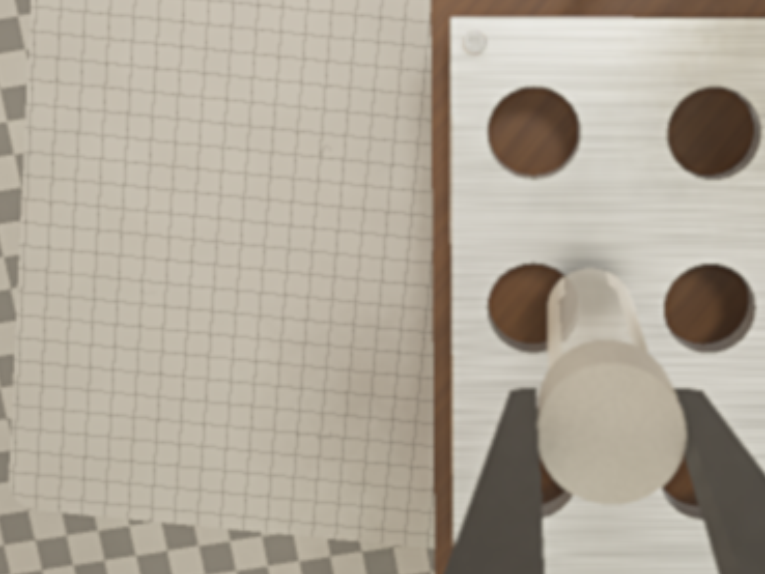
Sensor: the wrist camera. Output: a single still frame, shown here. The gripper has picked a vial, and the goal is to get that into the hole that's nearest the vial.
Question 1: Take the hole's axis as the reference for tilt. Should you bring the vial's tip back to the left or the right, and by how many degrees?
The left, 2°
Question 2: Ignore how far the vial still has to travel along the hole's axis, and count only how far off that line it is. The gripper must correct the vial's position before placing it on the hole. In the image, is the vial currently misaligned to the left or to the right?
To the right
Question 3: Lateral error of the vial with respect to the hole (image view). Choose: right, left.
Right
